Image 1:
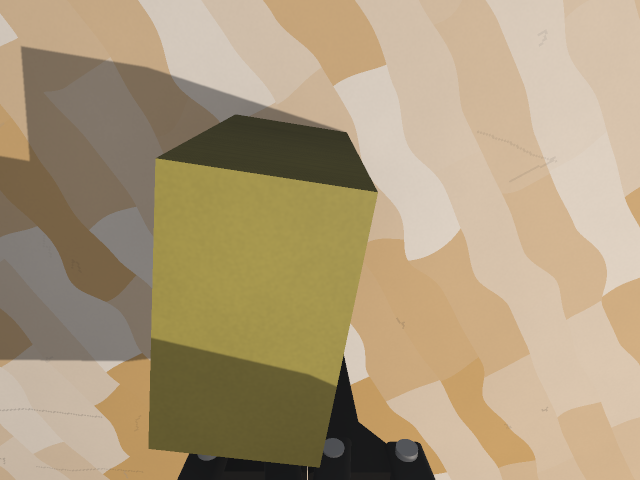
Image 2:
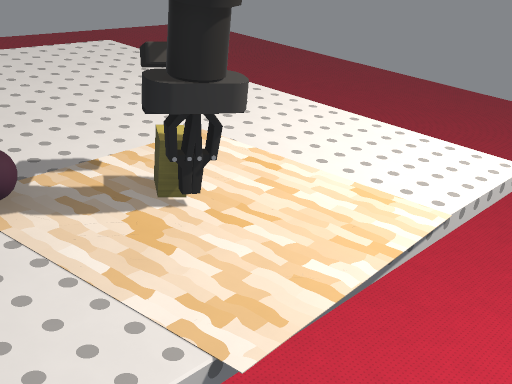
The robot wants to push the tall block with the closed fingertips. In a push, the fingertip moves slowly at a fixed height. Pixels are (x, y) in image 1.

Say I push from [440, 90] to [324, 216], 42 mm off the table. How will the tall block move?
It slides along with almost no turn.
